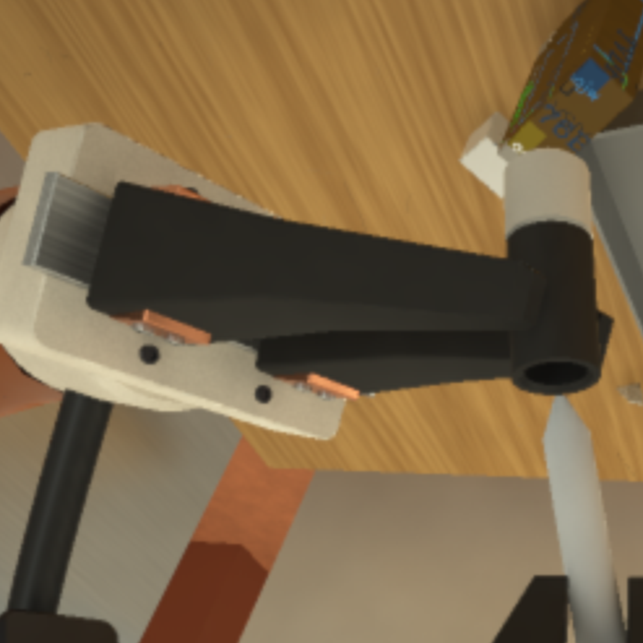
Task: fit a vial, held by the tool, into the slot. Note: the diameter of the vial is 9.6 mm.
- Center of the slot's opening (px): (556, 377)
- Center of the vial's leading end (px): (559, 397)
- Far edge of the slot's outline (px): (556, 390)
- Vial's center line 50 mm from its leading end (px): (600, 637)
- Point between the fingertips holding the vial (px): (597, 595)
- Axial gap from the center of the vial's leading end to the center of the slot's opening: 0.9 mm
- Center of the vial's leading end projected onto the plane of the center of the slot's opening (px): (559, 393)
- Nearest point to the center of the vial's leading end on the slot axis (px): (556, 382)
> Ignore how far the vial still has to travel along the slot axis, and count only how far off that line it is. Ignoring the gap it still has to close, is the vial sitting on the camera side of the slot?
No
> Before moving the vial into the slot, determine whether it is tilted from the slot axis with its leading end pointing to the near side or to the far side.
Far side
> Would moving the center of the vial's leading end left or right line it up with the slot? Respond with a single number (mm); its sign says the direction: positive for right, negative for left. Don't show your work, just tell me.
-0.6
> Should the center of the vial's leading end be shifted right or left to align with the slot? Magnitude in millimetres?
Left, 0.6 mm
